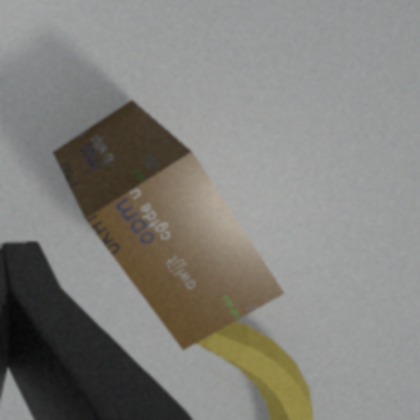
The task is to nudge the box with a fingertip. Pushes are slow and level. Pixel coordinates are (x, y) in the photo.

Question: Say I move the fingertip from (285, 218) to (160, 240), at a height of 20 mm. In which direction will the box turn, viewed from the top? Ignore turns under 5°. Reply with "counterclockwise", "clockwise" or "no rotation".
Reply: clockwise

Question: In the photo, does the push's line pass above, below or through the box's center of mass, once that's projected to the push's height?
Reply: Below it

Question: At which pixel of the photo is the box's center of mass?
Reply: (155, 214)

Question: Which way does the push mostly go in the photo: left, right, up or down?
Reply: left
